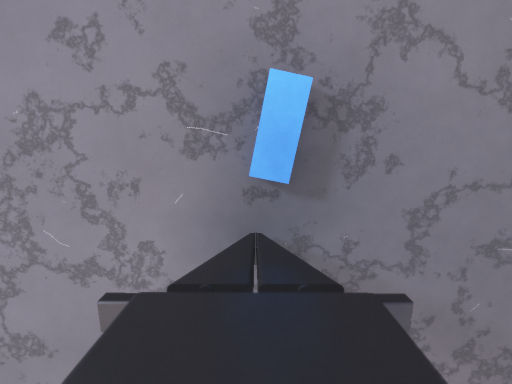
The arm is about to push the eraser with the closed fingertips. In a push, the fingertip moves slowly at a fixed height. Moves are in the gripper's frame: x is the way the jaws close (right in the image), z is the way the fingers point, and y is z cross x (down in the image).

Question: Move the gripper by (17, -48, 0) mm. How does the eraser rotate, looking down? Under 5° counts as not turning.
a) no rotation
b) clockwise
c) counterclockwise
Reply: c

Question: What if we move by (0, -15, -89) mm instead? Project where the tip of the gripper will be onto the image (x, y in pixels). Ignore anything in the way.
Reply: (255, 319)
